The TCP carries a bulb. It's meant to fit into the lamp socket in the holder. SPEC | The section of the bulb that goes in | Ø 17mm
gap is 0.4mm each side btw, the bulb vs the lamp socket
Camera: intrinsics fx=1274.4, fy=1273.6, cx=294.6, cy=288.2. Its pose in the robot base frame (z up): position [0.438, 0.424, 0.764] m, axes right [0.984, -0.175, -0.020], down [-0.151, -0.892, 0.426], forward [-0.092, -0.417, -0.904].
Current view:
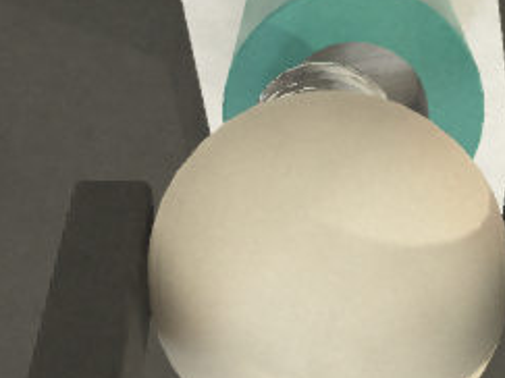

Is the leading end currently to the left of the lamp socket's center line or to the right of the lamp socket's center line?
left

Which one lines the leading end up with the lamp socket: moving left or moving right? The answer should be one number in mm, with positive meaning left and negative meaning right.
-4

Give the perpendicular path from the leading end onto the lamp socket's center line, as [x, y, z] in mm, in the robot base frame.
[3.7, -0.4, 0.0]

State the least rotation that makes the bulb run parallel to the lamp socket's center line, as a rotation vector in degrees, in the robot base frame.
[-3, -1, 0]

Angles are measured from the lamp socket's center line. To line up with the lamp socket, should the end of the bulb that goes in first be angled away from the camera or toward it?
away

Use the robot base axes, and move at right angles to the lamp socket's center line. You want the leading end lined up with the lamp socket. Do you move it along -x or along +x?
+x

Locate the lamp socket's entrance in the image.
(353, 116)

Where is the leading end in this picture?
(321, 127)

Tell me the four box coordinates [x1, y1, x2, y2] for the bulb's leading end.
[254, 63, 387, 188]

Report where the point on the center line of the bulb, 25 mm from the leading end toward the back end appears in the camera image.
(325, 218)

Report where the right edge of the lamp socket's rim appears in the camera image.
(428, 113)

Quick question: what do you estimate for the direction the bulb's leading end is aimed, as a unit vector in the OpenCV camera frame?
[0.00, -0.47, 0.88]

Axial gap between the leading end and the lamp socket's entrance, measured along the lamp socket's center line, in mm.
4 mm

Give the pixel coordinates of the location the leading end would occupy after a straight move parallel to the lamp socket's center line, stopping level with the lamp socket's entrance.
(321, 117)

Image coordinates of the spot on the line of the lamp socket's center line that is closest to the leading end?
(353, 125)

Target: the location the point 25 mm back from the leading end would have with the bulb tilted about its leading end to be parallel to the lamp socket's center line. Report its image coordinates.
(321, 207)
